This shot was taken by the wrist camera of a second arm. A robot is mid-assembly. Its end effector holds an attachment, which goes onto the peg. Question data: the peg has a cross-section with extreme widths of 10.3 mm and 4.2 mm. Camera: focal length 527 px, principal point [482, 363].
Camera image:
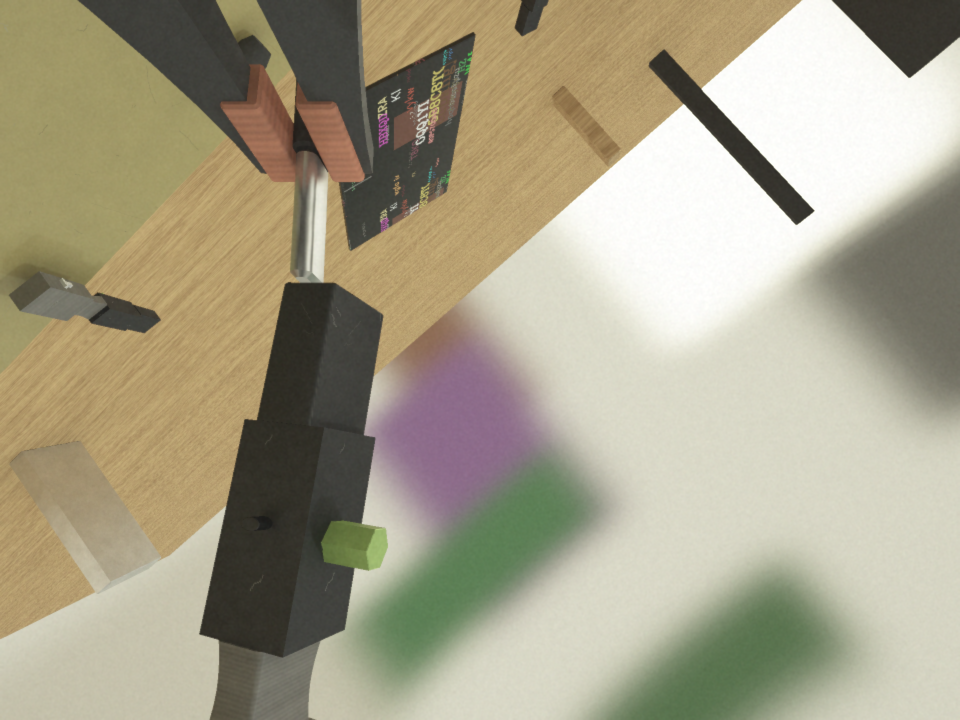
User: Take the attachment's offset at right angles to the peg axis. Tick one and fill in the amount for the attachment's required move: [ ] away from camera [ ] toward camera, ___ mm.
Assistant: Away from camera, 19 mm
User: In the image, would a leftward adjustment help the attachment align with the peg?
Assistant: Yes
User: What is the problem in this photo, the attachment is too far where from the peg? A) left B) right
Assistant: B
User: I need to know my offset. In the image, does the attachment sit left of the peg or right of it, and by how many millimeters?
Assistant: Right of it, 5 mm
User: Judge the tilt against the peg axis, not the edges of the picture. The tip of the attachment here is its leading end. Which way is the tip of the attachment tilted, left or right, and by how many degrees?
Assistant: Right, 8 degrees
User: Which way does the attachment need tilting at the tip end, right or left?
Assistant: Left
